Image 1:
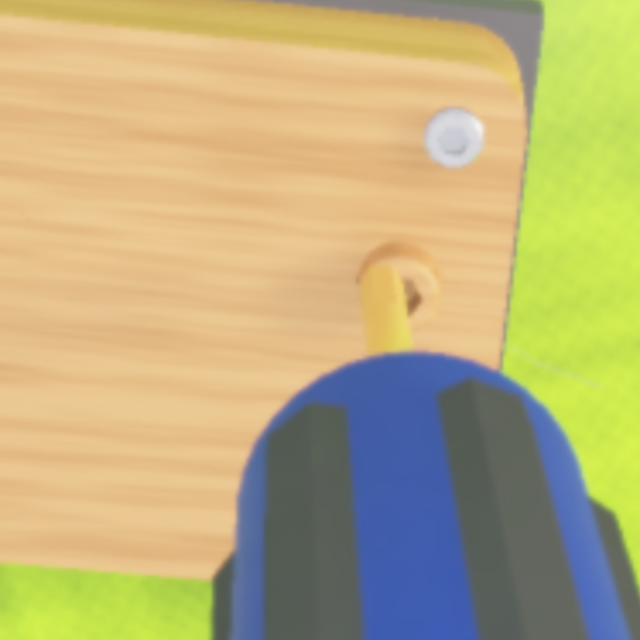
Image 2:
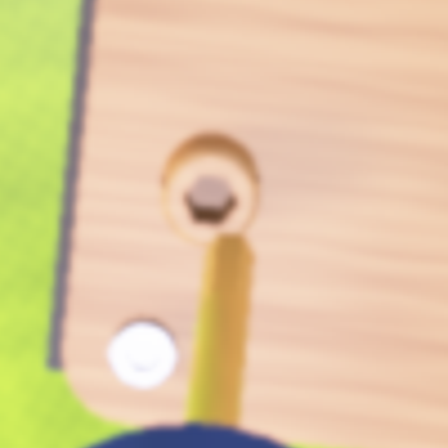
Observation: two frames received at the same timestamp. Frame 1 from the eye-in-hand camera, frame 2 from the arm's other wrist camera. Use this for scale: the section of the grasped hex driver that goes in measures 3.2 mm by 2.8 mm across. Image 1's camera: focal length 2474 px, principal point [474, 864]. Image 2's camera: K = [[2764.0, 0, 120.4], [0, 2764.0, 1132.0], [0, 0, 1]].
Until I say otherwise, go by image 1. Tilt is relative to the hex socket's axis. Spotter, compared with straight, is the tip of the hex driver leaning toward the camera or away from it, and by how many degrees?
Away from the camera, 3°
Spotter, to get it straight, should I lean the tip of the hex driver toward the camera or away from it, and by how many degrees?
Toward the camera, 3°
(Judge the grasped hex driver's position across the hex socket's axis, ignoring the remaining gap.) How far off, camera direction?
2.3 mm too close to the camera.
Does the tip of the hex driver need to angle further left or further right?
Further right
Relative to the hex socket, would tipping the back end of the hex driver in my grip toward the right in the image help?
No
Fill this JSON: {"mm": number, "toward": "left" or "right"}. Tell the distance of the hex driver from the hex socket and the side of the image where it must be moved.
{"mm": 1.4, "toward": "right"}
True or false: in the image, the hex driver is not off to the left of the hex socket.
False
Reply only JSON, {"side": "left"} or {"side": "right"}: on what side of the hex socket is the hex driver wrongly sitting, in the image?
{"side": "left"}
